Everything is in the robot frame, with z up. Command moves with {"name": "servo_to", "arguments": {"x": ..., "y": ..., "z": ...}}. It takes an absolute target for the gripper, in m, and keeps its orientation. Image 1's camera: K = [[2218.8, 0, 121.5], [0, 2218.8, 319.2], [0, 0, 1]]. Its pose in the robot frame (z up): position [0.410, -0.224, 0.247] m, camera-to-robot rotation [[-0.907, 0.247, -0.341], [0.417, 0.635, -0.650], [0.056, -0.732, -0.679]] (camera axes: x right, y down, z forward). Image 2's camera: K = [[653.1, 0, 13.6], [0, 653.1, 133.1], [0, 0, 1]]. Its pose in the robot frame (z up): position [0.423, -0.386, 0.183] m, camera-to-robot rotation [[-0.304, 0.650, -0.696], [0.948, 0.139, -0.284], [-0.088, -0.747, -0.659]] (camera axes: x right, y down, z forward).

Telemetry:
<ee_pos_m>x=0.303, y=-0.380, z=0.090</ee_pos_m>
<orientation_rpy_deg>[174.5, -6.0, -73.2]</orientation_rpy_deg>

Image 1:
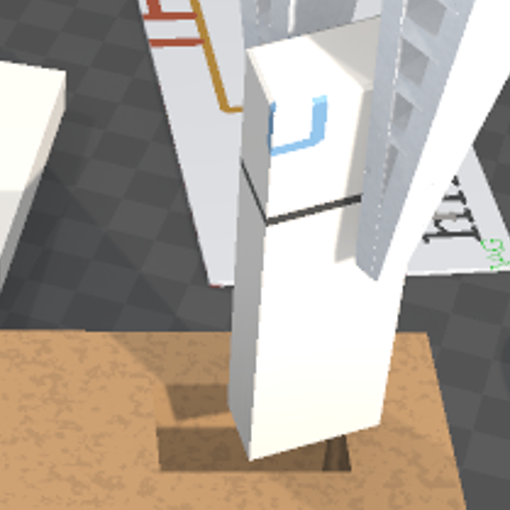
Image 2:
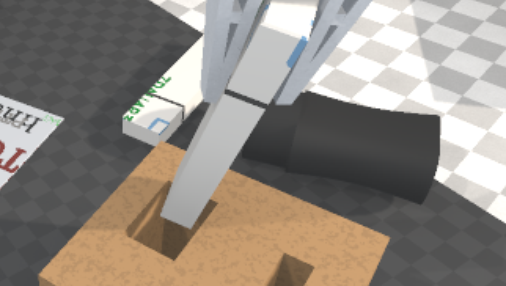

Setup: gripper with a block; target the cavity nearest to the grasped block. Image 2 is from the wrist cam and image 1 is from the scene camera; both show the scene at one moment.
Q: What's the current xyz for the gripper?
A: x=0.303, y=-0.380, z=0.090

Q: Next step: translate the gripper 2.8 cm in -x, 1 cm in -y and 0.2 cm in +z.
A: {"name": "servo_to", "arguments": {"x": 0.275, "y": -0.390, "z": 0.092}}

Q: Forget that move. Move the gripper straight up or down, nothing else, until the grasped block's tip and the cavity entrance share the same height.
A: {"name": "servo_to", "arguments": {"x": 0.303, "y": -0.380, "z": 0.088}}
